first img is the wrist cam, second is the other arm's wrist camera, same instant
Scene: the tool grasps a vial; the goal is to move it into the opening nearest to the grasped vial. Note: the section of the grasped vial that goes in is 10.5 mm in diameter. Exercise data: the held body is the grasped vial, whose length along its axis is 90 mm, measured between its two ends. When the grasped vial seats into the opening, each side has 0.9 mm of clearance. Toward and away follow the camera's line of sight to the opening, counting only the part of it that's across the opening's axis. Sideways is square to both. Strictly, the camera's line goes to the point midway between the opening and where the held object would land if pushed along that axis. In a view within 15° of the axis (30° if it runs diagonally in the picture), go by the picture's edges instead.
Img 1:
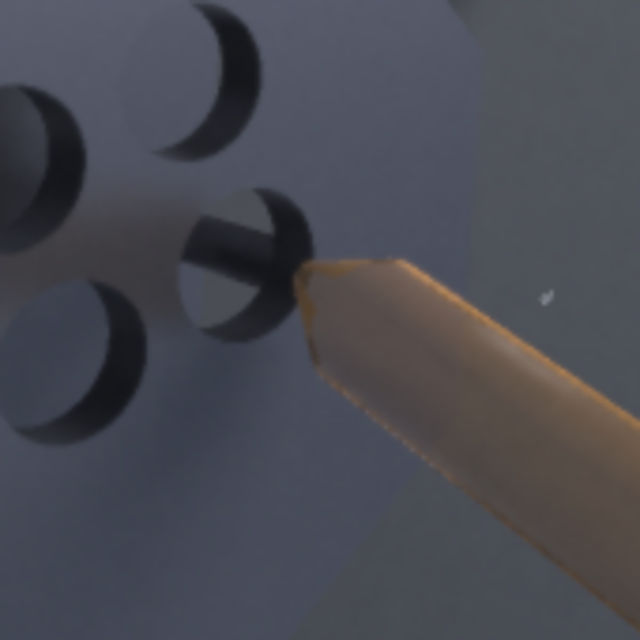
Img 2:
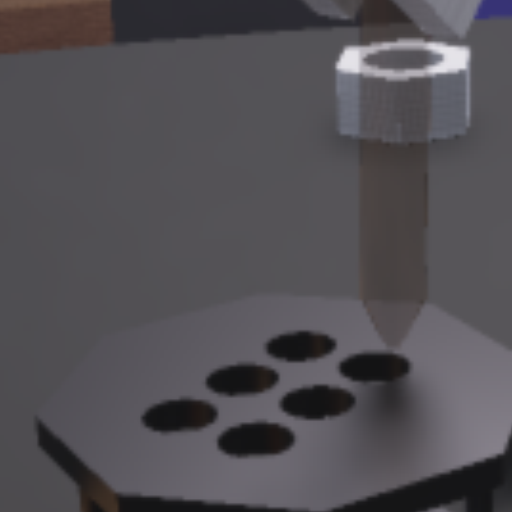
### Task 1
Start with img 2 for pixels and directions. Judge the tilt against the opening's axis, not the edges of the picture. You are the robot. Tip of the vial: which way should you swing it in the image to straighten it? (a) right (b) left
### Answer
a
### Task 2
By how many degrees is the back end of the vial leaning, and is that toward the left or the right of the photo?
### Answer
2°, toward the right.
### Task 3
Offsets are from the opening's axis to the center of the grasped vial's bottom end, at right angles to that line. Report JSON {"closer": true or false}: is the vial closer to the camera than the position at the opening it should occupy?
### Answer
{"closer": false}
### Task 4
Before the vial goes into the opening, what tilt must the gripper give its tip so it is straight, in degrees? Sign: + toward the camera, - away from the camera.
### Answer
+11°
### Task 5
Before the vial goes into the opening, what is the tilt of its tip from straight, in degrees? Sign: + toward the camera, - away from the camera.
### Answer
-11°
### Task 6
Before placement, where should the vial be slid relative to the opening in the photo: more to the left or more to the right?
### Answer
It should be slid more to the left.
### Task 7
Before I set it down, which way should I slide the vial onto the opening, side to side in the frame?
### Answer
Left
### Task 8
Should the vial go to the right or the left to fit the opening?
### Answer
It should go to the left.
